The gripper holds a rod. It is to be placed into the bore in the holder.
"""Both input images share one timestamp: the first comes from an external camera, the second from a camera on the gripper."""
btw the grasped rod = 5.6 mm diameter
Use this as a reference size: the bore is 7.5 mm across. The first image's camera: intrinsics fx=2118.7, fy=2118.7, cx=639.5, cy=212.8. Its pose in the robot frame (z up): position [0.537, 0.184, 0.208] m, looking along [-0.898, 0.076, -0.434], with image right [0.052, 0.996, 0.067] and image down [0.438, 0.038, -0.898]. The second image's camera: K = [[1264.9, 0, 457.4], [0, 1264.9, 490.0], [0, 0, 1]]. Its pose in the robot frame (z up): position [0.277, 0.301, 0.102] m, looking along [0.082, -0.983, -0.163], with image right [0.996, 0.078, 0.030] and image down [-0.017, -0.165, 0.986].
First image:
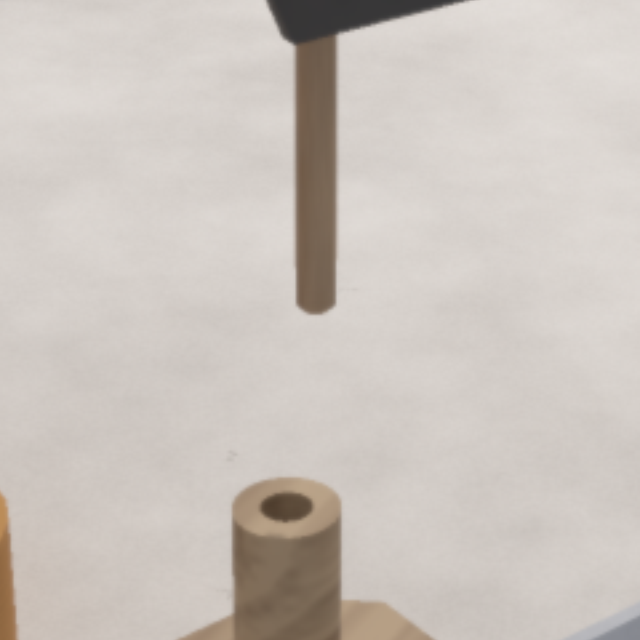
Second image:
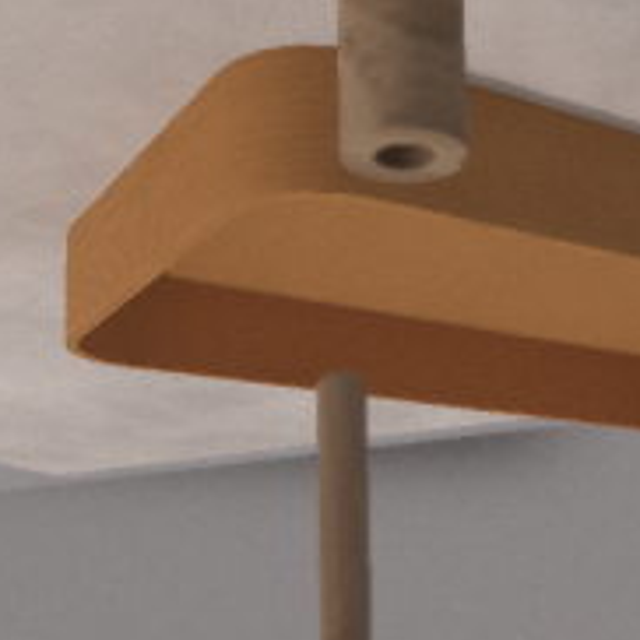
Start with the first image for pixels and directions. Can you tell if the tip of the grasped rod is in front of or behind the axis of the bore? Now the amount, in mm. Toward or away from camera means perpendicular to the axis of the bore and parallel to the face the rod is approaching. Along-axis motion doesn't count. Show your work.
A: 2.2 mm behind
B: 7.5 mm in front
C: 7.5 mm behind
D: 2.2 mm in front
The first image: leading end at [315, 308], bore at [286, 506]
The second image: leading end at [341, 375], bore at [404, 157]
Let g be the gap along the axis, d the offset away from the first image's camera, and s the offset to the right in the first image
s ≈ 4.1 mm
In the first image it looks 27.1 mm out along the axis: 0.83 g + 0.56 d = 27.1
In the second image it looks -7.7 mm across the axis (right is positive): -1.0 d - 0.04 s = -7.7
Solving: g = 27.6 mm, d = 7.5 mm
Answer: C

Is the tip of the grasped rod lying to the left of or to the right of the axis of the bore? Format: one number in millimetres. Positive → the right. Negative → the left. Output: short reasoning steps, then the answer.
Leading end at [315, 308], bore at [286, 506]
Gap along the axis ≈ 27.6 mm
Pushed straight in, it lands at [315, 477]
Its miss has a component of 29.0 px to the right
Scale that way ≈ 7.1 px/mm
Offset = 29.0 / 7.1 = 4.1 mm
Answer: 4.1
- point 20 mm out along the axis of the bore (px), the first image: [286, 384]
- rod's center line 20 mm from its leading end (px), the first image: [316, 178]
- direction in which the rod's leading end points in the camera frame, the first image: [-0.07, 0.90, 0.43]
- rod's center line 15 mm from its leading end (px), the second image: [343, 507]
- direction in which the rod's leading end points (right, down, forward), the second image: [-0.03, -0.99, 0.16]
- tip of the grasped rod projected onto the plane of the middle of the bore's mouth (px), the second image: [337, 144]

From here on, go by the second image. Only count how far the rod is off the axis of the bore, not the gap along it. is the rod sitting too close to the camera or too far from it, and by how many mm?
too close to the camera, 3.5 mm
